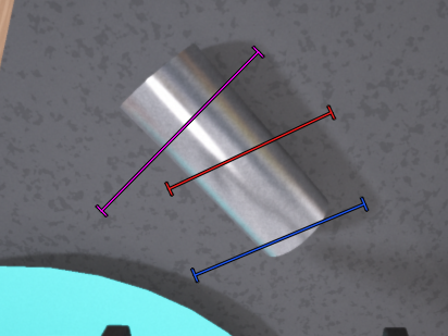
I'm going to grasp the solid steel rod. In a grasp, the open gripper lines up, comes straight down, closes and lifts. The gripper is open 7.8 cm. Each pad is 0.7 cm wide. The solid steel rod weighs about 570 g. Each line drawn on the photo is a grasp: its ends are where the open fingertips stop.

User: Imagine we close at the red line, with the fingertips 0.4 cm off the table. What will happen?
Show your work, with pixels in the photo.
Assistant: Open fingertips: [169, 188] and [331, 112]
Way in: clear.
The fingers overlap it by 3.1 cm from their tips.
Width at the pads: 3.6 cm
Once gripped, the pads press on it about 10° from head-on.
Weight: about 570 g
Center of mass: [232, 156], 0.5 cm horizontally from the middle of where it's gripped
The pads can hold that.
Answer: It's held firmly, and lifts cleanly.
